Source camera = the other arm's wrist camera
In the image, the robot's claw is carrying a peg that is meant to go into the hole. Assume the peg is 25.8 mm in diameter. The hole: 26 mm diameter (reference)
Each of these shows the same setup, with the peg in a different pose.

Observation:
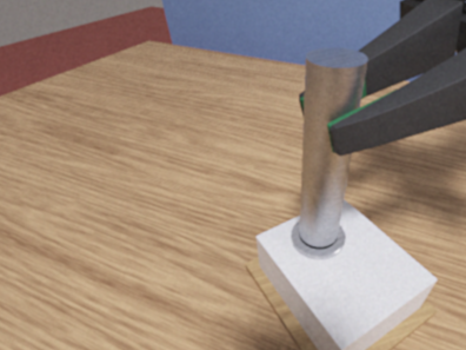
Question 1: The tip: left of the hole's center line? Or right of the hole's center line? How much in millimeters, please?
0.0 mm
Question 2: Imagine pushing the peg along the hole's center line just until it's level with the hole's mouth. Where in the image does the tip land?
(318, 234)
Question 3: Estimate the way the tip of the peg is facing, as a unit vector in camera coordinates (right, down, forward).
[-0.01, 0.72, 0.70]

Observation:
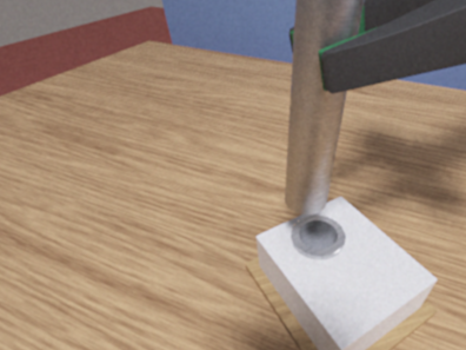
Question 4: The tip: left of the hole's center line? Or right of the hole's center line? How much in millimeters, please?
Left, 9.8 mm
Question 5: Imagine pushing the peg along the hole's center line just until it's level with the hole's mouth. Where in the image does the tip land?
(303, 232)
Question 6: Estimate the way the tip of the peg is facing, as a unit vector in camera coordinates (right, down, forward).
[-0.07, 0.73, 0.68]

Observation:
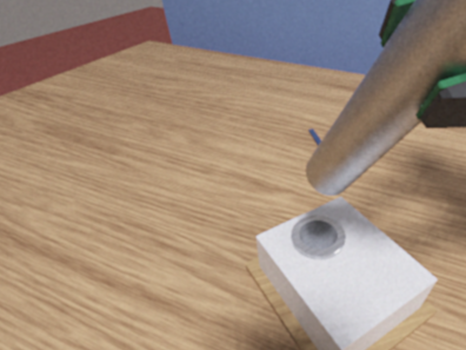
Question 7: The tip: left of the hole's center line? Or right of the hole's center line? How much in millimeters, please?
Right, 1.9 mm
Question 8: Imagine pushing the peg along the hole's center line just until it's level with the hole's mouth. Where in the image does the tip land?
(320, 237)
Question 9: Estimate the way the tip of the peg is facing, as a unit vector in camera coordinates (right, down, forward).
[-0.27, 0.32, 0.91]

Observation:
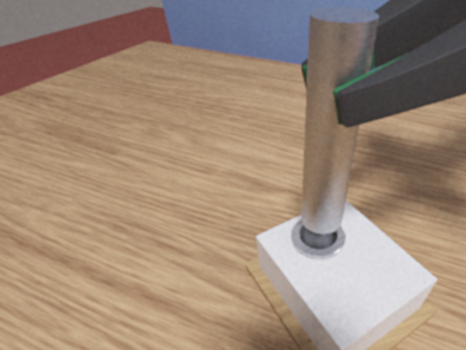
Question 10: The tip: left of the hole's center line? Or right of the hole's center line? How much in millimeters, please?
Right, 1.1 mm
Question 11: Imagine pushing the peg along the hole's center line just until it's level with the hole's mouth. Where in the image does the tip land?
(319, 237)
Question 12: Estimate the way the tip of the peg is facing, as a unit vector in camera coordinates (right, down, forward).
[-0.01, 0.72, 0.70]

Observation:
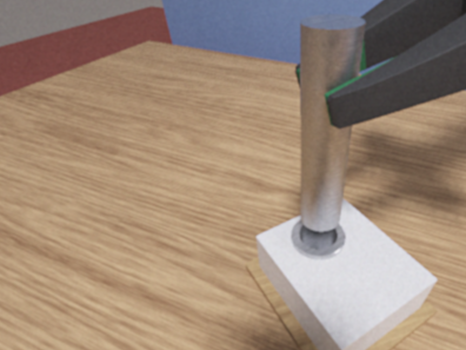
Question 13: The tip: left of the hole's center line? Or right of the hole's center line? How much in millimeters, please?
Right, 0.2 mm
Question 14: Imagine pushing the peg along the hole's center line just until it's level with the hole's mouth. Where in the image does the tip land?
(318, 231)
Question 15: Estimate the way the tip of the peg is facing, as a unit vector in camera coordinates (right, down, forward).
[0.02, 0.72, 0.69]
